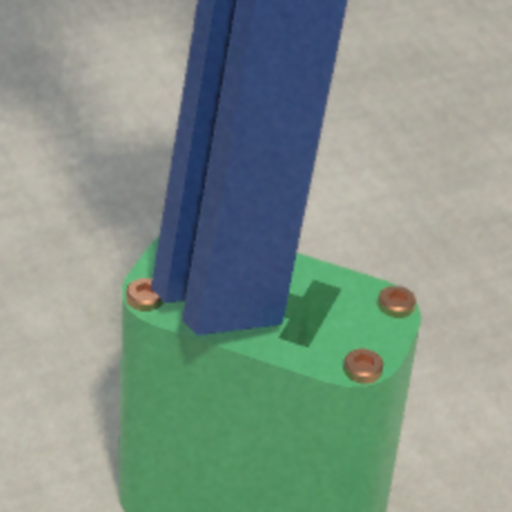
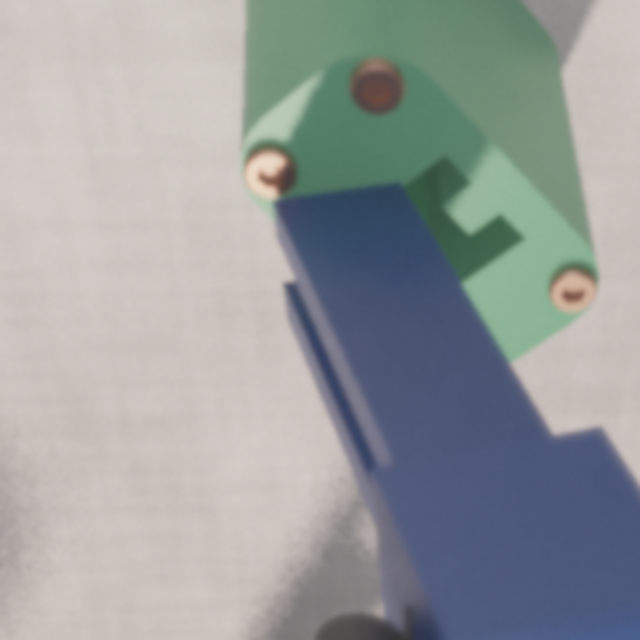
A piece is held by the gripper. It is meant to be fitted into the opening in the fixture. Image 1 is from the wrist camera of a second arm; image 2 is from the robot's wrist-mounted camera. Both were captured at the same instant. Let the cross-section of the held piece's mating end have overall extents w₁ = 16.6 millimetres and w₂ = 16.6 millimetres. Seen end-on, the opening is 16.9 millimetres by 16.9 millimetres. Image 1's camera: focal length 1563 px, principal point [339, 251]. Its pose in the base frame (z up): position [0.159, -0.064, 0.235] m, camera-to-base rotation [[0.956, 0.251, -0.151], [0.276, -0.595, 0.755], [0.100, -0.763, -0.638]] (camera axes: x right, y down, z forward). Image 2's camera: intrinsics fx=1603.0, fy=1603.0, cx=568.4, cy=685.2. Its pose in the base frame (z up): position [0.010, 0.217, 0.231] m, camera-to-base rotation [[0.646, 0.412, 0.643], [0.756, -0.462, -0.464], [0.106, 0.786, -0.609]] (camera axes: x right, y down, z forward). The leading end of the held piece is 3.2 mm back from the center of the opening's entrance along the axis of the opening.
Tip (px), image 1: [215, 308]
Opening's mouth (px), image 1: [280, 303]
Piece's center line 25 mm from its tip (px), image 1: [240, 173]
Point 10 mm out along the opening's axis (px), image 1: [285, 259]
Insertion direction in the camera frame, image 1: [-0.10, 0.76, 0.64]
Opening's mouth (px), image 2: [437, 233]
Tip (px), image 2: [341, 249]
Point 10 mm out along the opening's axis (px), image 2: [441, 281]
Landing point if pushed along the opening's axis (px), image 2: [341, 234]
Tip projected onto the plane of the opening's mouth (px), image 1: [215, 322]
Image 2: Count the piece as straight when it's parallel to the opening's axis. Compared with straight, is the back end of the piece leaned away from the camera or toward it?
Toward the camera
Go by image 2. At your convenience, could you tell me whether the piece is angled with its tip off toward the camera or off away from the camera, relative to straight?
Away
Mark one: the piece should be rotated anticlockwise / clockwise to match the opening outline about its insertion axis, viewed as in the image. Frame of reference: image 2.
anticlockwise
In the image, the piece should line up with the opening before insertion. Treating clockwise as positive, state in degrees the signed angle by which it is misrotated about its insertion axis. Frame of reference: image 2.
+39.0°
